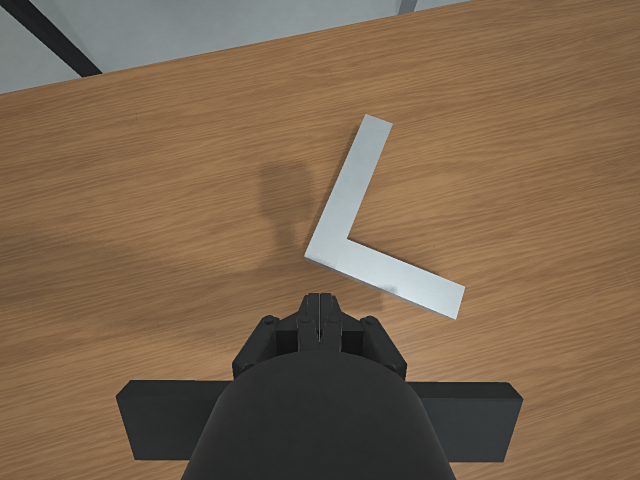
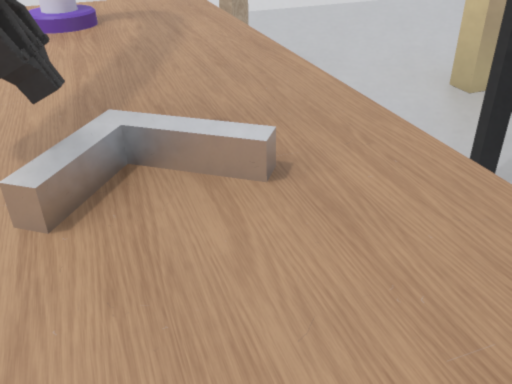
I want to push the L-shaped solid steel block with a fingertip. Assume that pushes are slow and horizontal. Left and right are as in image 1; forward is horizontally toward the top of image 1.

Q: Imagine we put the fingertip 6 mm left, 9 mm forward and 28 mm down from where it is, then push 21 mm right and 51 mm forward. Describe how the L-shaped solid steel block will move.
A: It slides, and turns clockwise by about 20° (seen from above).
